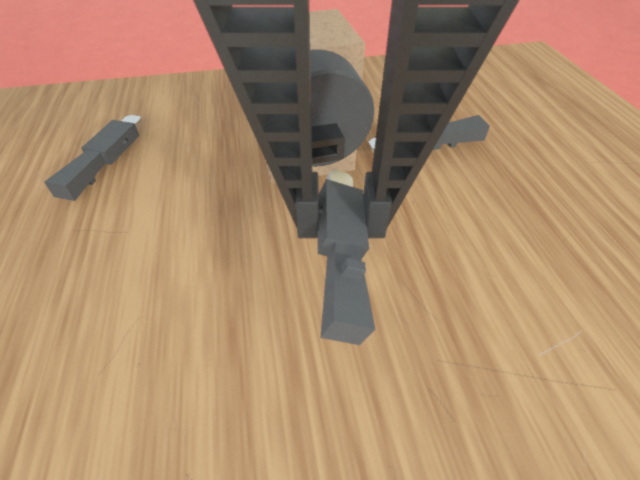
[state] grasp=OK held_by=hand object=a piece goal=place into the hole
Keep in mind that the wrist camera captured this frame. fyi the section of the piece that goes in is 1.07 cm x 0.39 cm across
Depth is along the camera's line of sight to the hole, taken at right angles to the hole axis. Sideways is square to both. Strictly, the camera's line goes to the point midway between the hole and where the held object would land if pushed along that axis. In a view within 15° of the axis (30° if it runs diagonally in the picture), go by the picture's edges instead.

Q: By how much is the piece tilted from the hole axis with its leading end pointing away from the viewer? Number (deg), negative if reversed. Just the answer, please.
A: 5
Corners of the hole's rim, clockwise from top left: (312, 148), (337, 144), (337, 154), (312, 158)
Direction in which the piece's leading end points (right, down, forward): [0.00, -0.74, 0.67]
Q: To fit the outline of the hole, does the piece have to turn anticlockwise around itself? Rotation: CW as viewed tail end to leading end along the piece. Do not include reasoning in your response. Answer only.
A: Yes
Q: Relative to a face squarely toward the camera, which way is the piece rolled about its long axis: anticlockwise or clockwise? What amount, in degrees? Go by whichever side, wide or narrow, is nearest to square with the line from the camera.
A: 26° clockwise
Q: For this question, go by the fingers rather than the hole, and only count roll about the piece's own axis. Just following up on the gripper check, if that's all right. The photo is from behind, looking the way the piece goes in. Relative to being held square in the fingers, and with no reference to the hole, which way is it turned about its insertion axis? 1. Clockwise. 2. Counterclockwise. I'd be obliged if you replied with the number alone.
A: 1
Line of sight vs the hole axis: 38°
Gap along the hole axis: 18.8 mm
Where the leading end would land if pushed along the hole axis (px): (327, 148)
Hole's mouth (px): (324, 151)
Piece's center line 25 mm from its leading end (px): (341, 212)
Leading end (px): (339, 173)
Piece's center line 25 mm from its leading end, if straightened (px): (356, 211)
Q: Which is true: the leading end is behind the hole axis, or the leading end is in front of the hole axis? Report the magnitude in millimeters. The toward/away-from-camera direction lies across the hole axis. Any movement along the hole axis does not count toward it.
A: 0.7 mm in front
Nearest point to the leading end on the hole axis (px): (335, 176)
